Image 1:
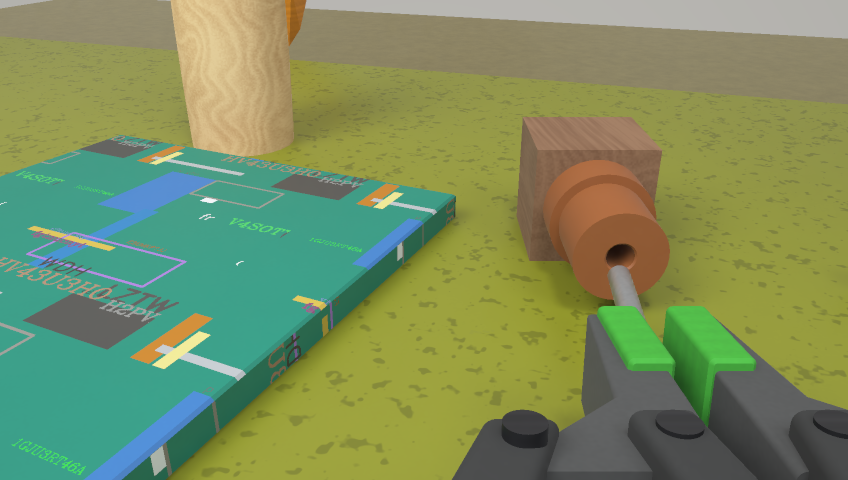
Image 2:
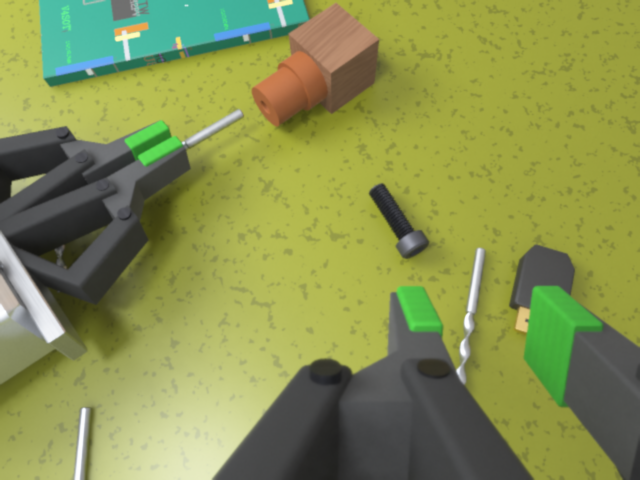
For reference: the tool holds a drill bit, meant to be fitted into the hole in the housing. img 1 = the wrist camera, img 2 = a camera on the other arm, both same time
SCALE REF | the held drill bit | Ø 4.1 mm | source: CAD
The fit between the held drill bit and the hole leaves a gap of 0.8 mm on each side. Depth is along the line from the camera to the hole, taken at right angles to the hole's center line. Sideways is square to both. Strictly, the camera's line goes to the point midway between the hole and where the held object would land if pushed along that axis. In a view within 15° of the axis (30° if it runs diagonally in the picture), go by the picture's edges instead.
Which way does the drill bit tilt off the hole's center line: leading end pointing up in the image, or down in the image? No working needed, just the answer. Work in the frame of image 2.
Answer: Down
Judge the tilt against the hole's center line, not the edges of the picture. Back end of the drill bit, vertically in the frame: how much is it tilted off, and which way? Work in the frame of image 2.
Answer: 4.2°, up
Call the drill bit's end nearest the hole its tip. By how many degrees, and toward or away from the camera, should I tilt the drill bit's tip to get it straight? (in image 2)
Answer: 3.6 degrees, away from the camera.
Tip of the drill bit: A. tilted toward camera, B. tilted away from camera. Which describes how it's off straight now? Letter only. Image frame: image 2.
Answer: A
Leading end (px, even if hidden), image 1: [618, 274]
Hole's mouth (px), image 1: [620, 257]
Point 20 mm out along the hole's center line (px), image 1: [649, 309]
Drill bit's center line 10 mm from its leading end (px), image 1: [626, 301]
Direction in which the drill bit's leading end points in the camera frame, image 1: [0.10, -0.44, 0.89]
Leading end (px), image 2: [241, 112]
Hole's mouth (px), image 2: [265, 107]
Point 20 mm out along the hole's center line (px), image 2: [228, 132]
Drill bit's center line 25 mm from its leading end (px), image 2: [191, 142]
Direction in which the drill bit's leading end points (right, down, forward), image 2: [0.82, -0.54, 0.18]
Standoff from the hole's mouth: 10 mm
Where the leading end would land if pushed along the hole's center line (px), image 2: [260, 100]
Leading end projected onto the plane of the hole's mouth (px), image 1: [606, 250]
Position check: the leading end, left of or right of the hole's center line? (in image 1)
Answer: Left
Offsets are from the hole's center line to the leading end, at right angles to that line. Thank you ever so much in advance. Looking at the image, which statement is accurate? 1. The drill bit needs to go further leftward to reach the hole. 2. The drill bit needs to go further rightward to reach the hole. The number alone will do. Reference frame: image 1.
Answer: 2
